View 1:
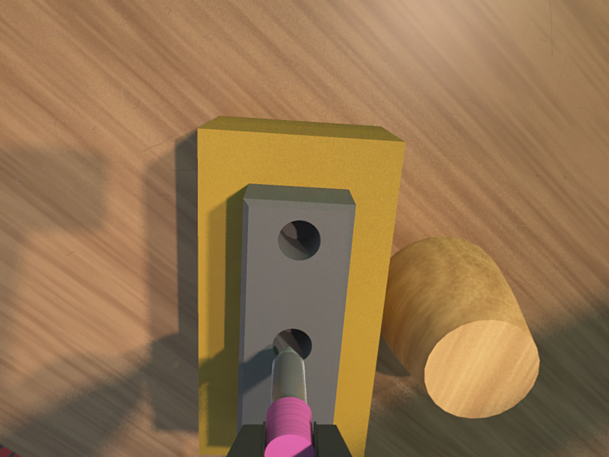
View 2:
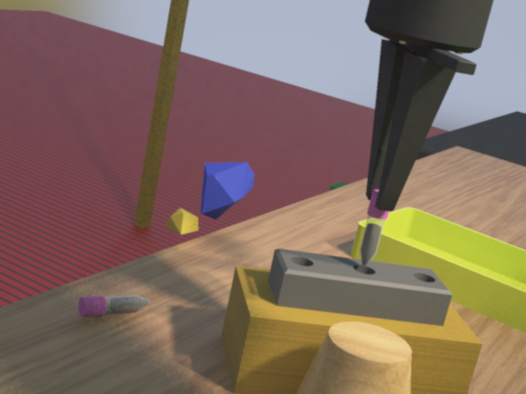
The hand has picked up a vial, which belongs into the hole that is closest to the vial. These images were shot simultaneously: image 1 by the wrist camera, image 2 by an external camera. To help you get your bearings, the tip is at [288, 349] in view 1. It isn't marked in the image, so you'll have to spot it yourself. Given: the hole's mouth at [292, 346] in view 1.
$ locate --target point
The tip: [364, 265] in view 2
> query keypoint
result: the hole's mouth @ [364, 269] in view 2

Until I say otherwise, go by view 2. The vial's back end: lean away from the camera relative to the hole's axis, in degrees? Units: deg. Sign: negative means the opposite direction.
-1
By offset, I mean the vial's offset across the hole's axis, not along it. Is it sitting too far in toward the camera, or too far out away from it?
Too far out away from it
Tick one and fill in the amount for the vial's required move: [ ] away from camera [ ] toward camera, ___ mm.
Toward camera, 1.3 mm
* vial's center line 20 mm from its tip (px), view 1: [288, 386]
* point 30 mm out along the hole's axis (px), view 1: [292, 404]
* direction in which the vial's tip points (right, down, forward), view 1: [-0.04, -0.31, 0.95]
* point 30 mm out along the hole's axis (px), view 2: [376, 223]
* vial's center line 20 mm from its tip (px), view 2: [372, 235]
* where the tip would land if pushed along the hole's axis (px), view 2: [363, 268]
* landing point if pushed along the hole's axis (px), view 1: [288, 346]
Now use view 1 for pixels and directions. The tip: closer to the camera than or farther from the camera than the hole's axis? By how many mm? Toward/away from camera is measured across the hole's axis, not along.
0.2 mm farther
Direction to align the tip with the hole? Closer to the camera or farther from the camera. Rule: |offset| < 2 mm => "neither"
neither
